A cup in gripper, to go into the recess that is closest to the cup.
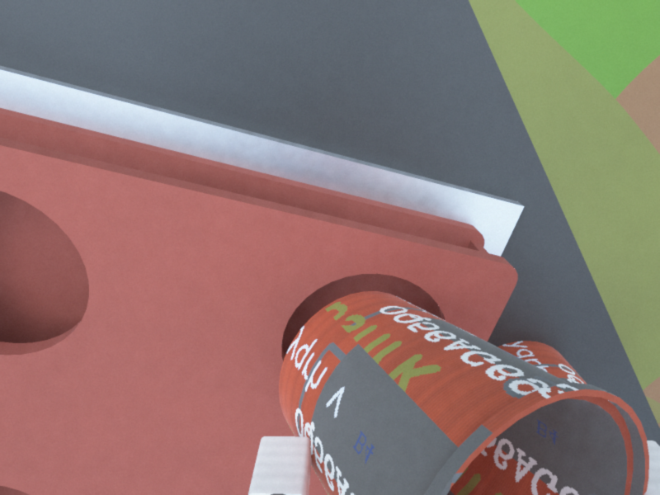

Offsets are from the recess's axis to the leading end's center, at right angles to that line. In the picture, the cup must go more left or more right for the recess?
More right

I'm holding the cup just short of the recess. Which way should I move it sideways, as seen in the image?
Right.

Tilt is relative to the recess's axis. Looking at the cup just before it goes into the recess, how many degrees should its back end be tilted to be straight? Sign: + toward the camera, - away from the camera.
-7°

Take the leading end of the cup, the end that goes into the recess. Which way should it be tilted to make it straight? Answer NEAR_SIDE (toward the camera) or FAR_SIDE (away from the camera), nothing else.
NEAR_SIDE

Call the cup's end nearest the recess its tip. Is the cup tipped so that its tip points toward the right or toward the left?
Its tip points toward the left.

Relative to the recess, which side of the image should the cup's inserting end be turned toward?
Right
